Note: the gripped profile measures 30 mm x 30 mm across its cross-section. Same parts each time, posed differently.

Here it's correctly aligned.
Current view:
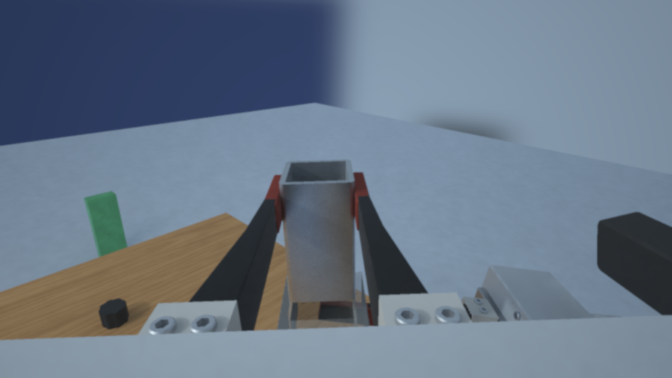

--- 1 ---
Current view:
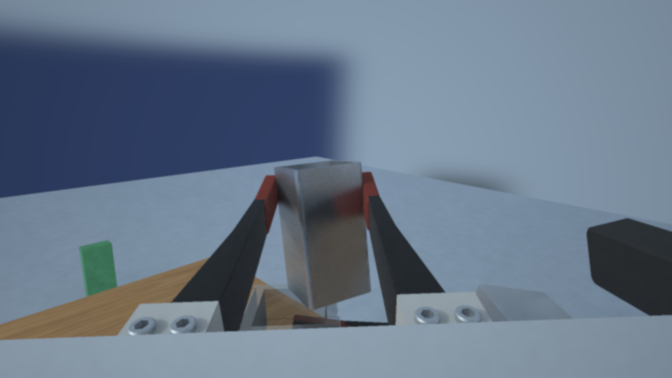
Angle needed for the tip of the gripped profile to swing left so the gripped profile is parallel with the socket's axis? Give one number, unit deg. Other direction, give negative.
+3

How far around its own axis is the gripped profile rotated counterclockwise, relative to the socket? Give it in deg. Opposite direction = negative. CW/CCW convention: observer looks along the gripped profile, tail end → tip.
+26
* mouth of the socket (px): (291, 304)
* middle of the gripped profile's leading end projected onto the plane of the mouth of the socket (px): (328, 301)

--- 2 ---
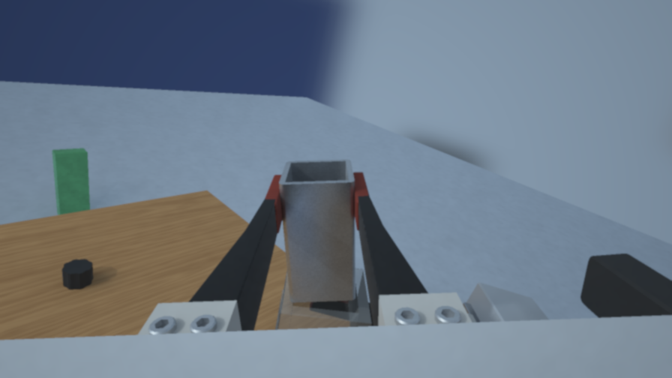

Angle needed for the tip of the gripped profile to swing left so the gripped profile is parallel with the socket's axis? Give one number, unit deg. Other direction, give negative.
+11

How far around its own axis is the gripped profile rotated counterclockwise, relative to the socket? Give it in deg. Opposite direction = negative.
0
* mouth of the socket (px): (326, 288)
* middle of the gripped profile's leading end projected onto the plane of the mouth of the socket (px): (321, 289)

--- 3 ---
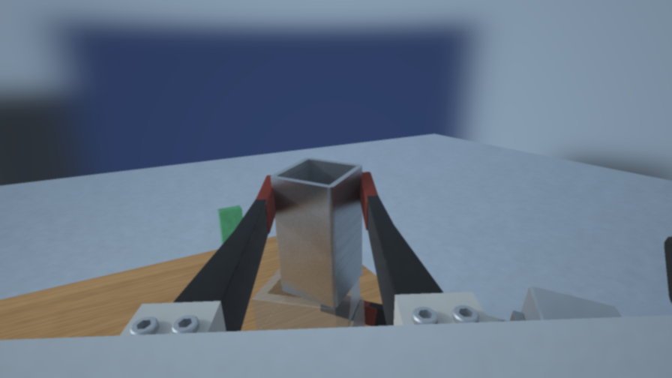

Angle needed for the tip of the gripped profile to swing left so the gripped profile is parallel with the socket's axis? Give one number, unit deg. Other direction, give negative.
-2

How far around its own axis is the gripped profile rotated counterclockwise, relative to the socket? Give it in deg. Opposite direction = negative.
-11
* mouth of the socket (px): (308, 280)
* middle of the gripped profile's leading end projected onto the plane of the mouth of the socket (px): (323, 285)
